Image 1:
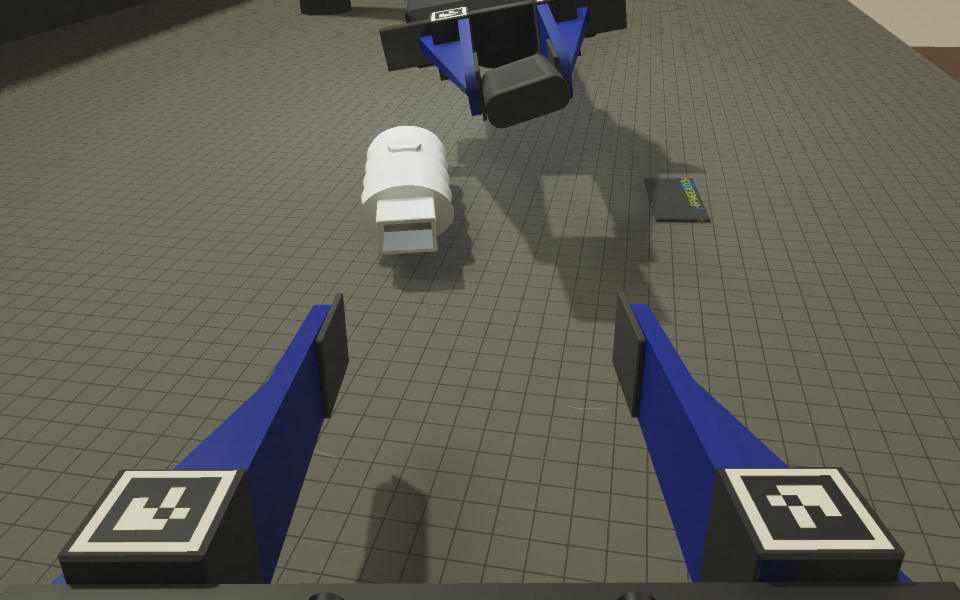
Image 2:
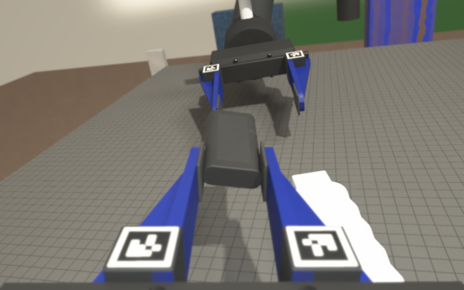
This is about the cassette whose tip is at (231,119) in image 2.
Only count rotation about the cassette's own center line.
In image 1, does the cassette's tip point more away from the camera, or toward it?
Toward
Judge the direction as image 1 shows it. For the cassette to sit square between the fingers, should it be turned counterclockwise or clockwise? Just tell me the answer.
Clockwise
